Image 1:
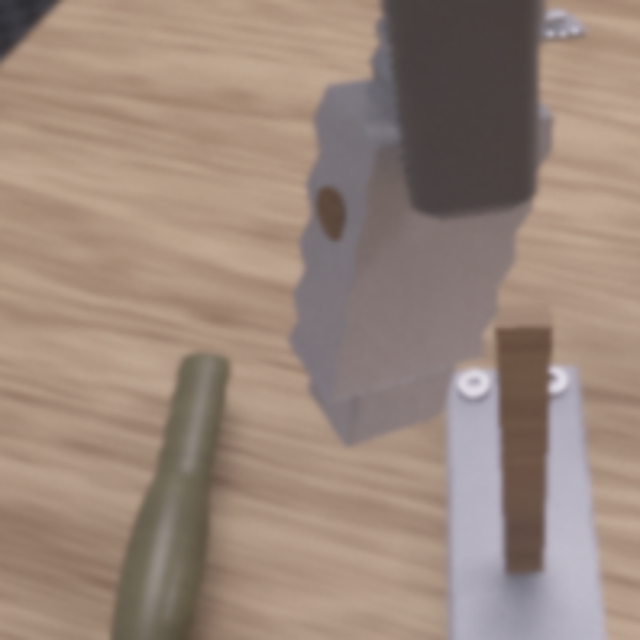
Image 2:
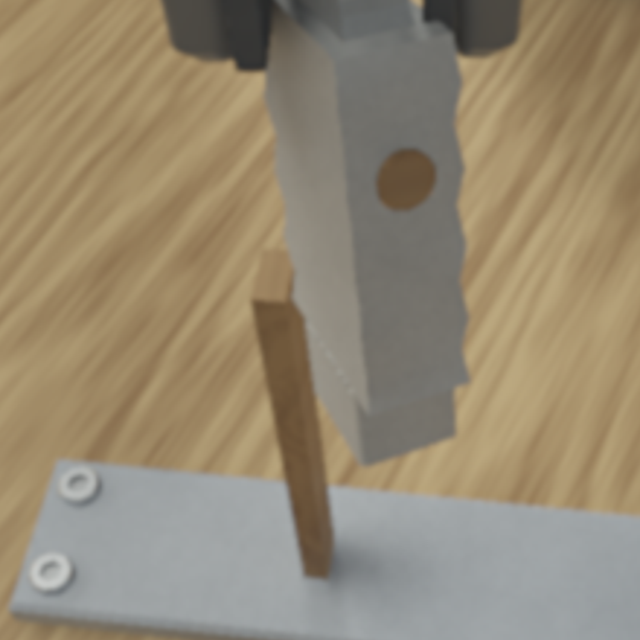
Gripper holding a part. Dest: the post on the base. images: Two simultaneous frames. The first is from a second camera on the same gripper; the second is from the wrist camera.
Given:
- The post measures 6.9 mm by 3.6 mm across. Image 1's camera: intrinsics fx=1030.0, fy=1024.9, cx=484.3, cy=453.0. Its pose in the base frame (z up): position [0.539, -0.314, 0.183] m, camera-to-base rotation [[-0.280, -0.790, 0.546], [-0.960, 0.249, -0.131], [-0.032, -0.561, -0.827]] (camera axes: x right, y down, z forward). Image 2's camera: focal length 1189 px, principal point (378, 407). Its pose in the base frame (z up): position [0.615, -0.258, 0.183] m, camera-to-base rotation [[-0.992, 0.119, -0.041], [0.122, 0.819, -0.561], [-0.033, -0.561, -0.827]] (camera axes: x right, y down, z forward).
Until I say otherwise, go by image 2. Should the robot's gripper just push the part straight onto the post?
Not yet. Tilt the part's top 15.7° toward the viewer, pivoting on its lower end. Roll it 30.9° clockwise, as seen from its top. Move the part 9.1 mm to the left and 19.9 mm away from the viewer. Then slide it straight on.

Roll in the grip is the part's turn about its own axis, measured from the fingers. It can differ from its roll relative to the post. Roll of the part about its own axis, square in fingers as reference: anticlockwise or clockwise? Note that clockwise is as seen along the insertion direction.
Anticlockwise
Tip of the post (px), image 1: (523, 315)
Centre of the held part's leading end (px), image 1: (375, 402)
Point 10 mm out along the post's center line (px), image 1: (523, 255)
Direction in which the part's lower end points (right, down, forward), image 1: [-0.23, 0.61, 0.76]
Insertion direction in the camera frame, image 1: [0.03, 0.56, 0.83]
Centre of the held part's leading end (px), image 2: (383, 413)
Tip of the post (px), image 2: (273, 274)
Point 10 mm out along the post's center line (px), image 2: (262, 206)
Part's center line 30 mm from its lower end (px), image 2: (356, 112)
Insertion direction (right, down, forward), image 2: [0.03, 0.56, 0.83]
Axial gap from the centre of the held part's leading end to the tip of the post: 2.0 mm
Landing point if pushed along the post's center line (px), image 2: (384, 425)
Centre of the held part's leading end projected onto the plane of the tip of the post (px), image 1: (377, 412)

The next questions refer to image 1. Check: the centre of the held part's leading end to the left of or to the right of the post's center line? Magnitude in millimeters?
Left, 17.8 mm

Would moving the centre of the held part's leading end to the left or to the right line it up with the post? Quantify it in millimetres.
Right, 17.8 mm
